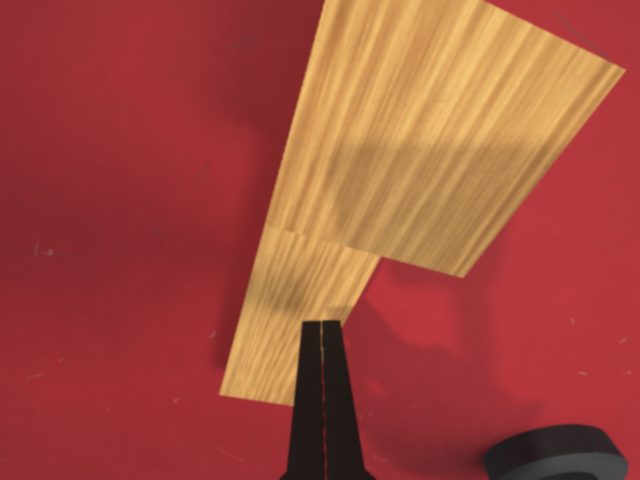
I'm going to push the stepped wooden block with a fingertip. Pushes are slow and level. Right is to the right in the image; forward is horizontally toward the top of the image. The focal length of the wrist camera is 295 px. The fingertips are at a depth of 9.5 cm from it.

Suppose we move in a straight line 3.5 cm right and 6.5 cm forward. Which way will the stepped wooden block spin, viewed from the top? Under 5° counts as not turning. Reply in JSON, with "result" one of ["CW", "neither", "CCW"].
{"result": "CCW"}

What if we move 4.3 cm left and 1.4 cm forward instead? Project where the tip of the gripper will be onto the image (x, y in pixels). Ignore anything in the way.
[177, 314]

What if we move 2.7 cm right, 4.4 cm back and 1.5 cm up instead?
[396, 450]

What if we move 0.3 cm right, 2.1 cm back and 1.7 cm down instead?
[327, 339]
